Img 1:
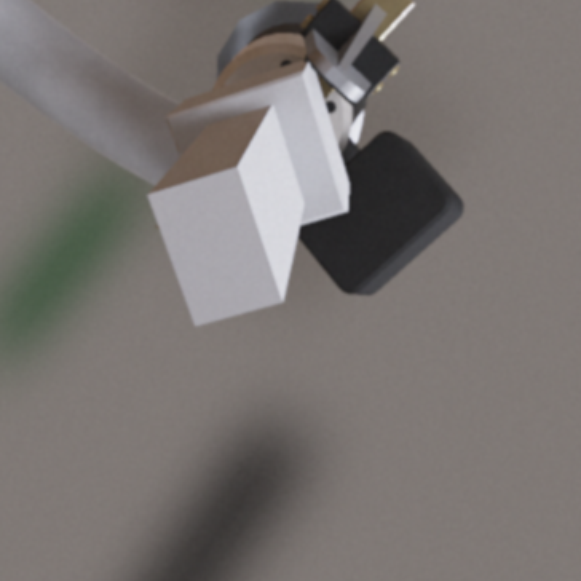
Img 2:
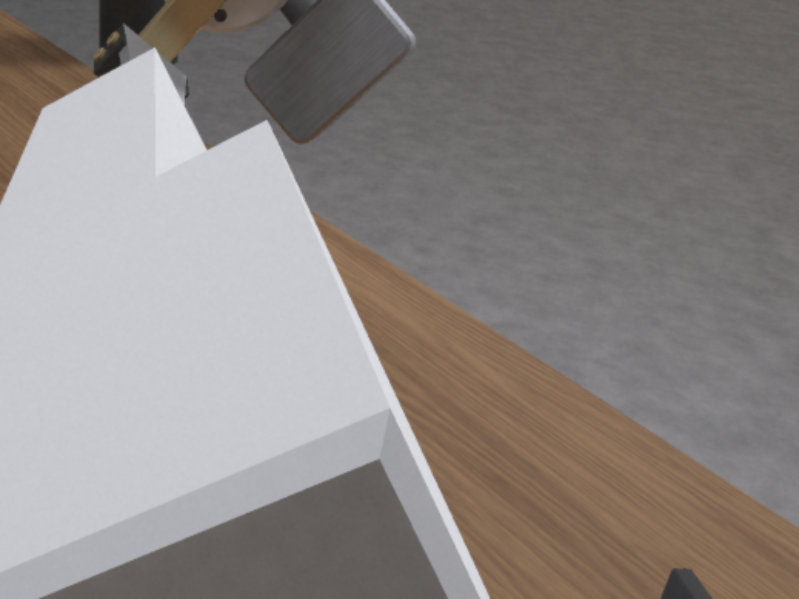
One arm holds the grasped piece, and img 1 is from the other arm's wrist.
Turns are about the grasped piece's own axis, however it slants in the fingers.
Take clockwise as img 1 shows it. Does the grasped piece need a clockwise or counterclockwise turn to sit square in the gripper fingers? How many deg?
counterclockwise, 30 degrees
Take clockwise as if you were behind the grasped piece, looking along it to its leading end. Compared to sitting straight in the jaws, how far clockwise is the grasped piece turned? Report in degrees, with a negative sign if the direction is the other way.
-30
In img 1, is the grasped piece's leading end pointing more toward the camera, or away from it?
toward
